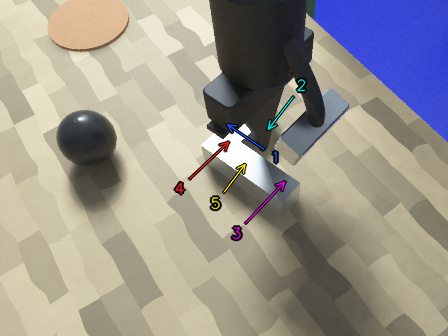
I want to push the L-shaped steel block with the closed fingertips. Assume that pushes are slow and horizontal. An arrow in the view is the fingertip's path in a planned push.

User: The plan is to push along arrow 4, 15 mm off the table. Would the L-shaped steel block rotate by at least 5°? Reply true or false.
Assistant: true
